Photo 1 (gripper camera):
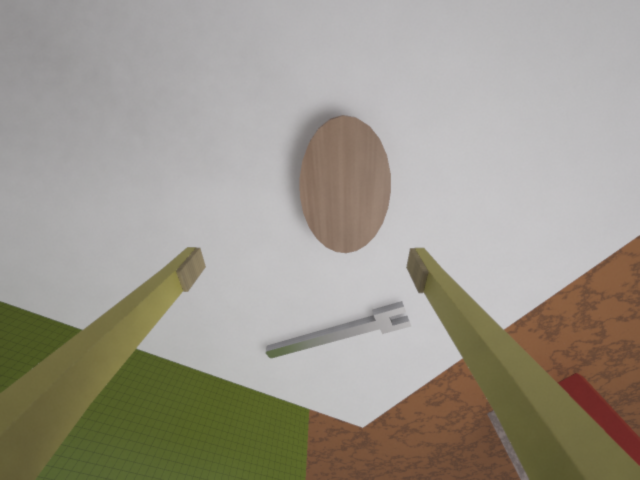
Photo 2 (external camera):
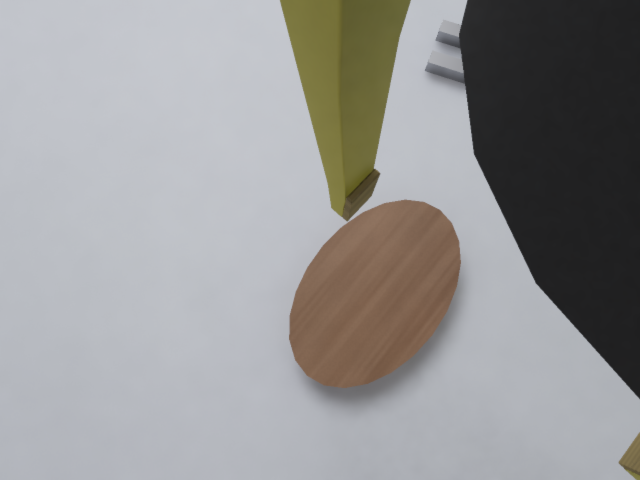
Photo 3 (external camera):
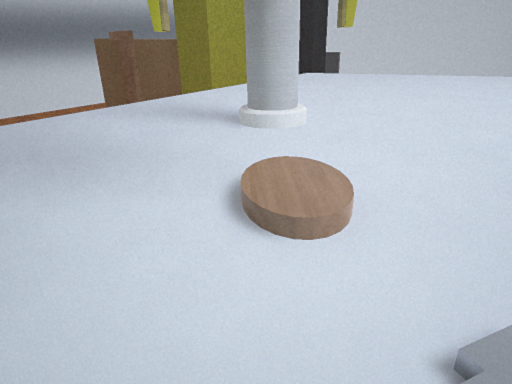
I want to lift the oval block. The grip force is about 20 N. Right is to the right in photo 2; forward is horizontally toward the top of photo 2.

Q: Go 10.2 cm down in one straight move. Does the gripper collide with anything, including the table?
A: Yes.
